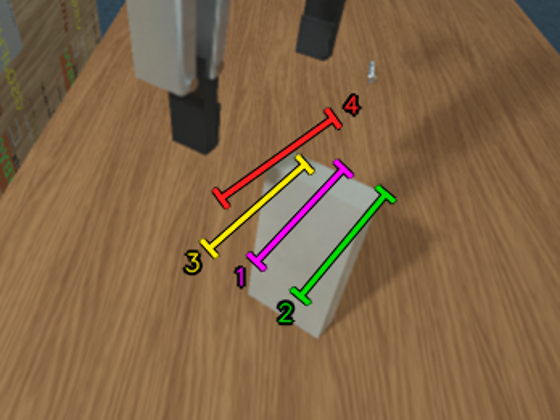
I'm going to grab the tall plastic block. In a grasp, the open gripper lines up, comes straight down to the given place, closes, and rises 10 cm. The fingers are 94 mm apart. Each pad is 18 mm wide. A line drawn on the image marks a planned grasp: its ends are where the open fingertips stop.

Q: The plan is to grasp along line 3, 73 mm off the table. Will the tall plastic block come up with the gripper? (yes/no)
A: yes
